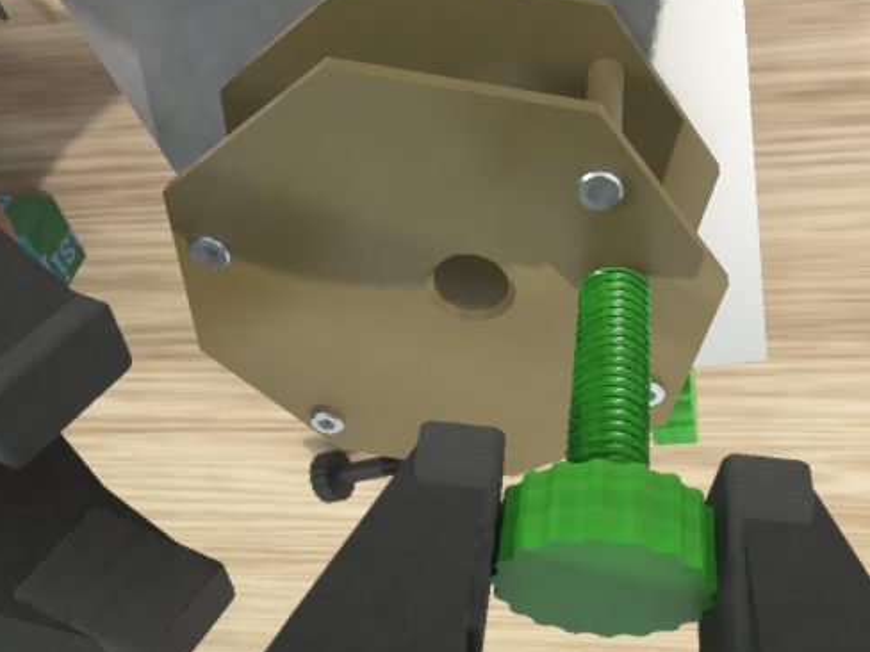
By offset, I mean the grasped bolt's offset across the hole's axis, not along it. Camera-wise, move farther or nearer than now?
Farther

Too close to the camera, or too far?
Too close.

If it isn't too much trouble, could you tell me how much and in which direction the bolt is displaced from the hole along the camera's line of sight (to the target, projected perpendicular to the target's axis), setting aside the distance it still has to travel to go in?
4 mm toward the camera

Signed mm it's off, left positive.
-20 mm

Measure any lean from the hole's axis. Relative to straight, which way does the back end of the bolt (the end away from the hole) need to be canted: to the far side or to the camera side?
Camera side
